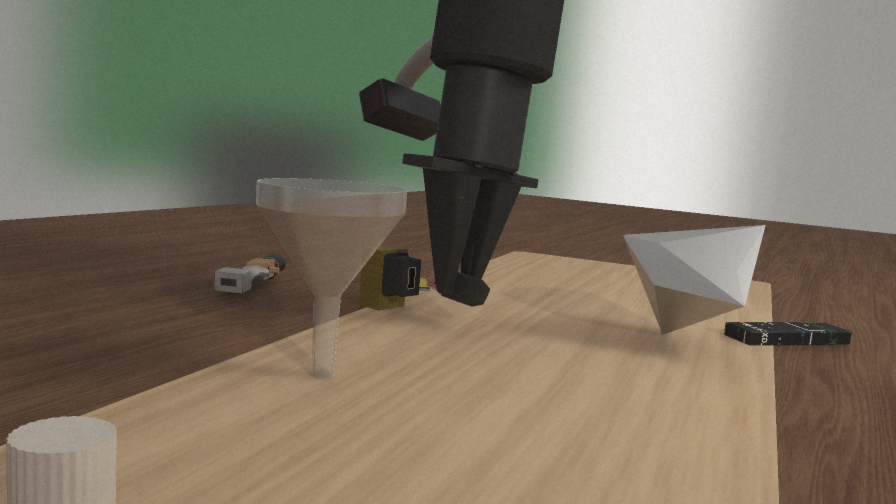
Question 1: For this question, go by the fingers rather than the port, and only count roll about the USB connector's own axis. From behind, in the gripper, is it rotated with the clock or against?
with
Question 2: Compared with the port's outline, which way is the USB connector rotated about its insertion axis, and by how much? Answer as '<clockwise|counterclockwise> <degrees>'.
clockwise 29
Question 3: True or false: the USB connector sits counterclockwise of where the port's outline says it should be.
False.
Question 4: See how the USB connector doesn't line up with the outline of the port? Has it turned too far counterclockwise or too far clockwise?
clockwise
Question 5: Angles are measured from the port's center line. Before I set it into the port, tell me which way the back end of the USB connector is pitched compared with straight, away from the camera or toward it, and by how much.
Away from the camera by 4°
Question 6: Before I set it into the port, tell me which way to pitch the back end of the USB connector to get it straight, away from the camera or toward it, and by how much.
Toward the camera by 4°
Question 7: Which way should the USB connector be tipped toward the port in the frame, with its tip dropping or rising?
dropping
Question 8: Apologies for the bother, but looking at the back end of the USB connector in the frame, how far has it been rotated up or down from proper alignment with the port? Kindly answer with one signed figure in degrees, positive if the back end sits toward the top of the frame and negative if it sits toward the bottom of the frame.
-4°
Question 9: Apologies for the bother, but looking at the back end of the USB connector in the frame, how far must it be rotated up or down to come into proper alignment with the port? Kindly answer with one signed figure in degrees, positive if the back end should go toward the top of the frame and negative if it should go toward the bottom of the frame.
+4°
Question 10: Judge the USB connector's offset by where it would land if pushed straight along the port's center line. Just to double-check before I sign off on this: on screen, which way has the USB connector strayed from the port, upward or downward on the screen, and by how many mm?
Upward, 3.1 mm
